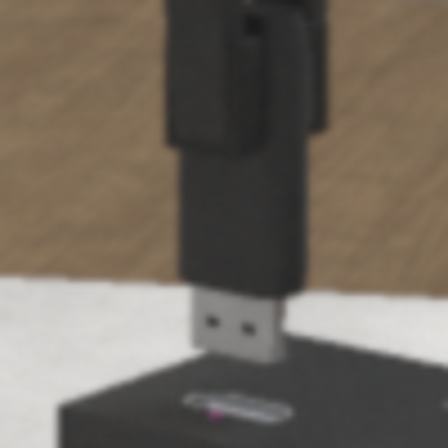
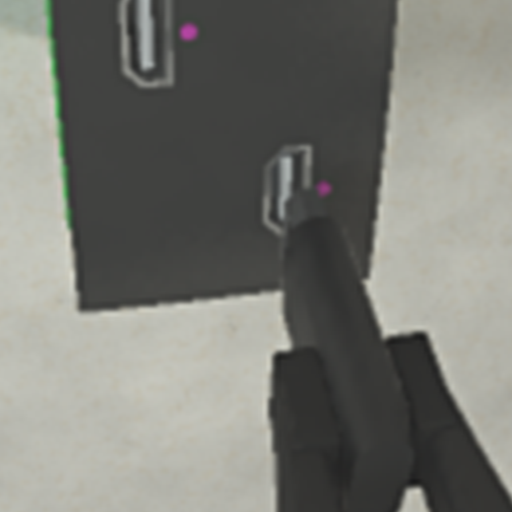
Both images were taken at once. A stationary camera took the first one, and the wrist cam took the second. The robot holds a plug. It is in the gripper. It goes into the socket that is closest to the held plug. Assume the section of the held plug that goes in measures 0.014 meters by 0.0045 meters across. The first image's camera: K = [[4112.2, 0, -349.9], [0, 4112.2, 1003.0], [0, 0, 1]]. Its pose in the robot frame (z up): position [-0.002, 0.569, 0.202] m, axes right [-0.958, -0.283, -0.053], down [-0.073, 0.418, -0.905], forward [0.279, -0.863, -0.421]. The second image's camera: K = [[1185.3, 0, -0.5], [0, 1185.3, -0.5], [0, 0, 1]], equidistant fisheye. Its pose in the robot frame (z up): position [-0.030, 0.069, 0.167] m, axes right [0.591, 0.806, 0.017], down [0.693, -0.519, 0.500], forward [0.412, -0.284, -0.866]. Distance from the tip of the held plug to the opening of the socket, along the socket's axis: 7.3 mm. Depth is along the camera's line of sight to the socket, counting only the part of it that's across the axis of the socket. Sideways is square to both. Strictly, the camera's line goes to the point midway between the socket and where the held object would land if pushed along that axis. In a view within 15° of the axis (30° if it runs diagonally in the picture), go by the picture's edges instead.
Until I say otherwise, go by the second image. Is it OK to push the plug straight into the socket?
Yes. It's lined up and straight, so guide it straight in.
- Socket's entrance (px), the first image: (241,406)
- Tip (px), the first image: (241,353)
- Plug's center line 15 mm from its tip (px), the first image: (242,241)
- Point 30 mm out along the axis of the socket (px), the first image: (243,183)
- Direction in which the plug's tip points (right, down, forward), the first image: [0.05, 0.91, 0.42]
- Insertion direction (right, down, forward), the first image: [0.05, 0.91, 0.42]
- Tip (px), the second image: (297,224)
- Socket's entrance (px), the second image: (286,191)
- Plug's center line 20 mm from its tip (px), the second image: (330,327)
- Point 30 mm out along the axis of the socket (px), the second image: (335,342)
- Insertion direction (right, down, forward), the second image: [-0.02, -0.50, 0.87]
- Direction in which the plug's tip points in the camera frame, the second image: [-0.02, -0.50, 0.87]
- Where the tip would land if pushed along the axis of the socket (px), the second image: (286,192)
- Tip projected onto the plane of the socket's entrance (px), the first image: (240,406)
